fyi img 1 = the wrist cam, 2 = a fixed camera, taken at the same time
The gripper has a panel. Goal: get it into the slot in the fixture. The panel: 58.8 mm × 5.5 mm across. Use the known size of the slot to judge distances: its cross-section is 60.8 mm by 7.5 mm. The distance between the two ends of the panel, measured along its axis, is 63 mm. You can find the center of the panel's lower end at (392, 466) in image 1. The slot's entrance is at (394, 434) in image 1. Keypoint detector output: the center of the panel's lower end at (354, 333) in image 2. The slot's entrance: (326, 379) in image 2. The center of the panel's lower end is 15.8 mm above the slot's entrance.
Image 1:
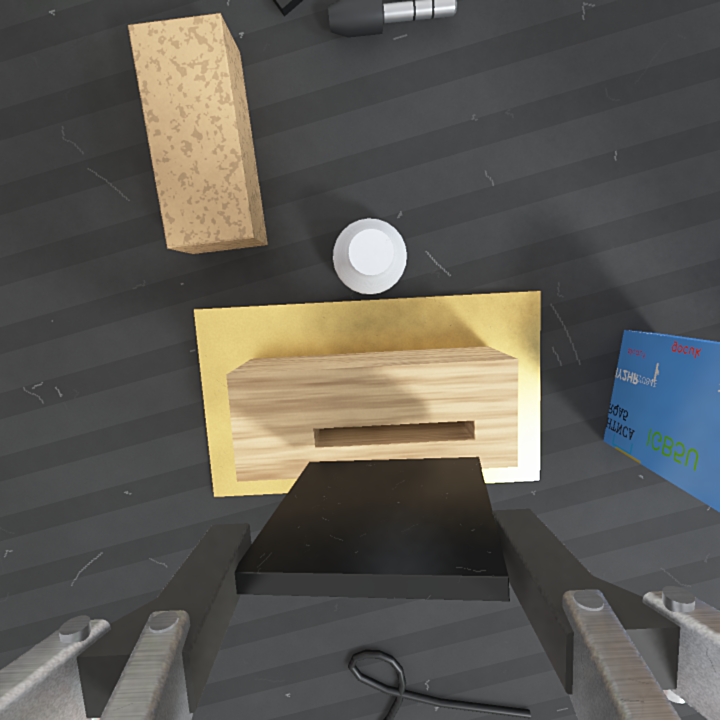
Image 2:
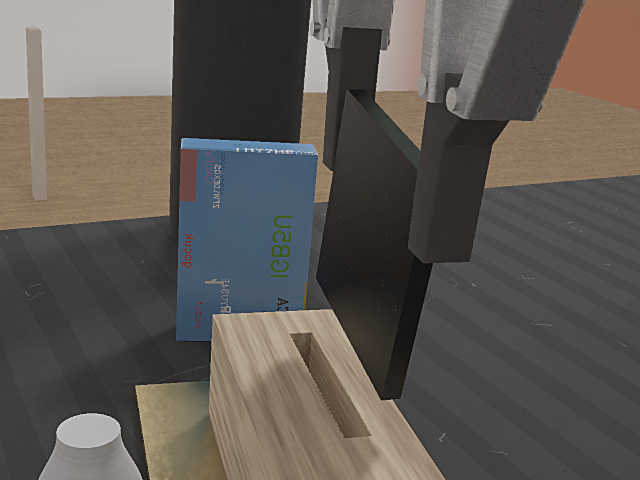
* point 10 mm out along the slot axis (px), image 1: (396, 443)
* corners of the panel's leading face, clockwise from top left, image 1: (309, 461), (479, 456), (479, 471), (311, 475)
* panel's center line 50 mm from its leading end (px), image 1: (372, 550)
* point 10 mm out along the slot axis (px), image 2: (329, 349)
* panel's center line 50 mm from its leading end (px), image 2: (384, 177)
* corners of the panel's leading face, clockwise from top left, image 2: (315, 278), (332, 278), (400, 399), (380, 401)
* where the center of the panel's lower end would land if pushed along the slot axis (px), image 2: (348, 381)
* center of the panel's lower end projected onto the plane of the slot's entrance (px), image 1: (389, 450)

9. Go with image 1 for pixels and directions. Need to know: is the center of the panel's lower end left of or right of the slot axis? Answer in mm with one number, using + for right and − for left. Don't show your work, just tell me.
-3.2

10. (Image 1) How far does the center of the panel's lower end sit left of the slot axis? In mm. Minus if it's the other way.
3.2

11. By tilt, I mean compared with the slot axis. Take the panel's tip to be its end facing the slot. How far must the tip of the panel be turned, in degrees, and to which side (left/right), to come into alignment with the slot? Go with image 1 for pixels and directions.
9.6 degrees, left

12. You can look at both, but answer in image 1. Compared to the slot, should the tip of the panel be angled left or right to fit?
Left.

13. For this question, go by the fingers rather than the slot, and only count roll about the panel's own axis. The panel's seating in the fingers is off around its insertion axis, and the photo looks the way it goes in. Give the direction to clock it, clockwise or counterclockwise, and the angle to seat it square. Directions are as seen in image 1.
clockwise, 2.5°

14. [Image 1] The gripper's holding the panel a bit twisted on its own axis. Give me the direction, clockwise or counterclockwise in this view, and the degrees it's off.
Counterclockwise, 2.5°

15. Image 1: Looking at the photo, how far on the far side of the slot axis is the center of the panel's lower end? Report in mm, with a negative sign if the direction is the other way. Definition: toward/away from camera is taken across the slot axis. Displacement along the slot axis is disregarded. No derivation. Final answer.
5.8

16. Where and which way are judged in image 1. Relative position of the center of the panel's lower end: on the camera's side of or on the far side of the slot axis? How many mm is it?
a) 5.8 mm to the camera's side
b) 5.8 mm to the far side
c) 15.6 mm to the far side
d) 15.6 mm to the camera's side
b

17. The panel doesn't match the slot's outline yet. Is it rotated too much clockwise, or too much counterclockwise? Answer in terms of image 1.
It's rotated too much counterclockwise.

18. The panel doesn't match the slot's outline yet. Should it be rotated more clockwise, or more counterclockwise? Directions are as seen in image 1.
It should be rotated more clockwise.

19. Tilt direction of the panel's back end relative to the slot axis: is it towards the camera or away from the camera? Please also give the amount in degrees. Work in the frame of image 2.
towards, 8.8°
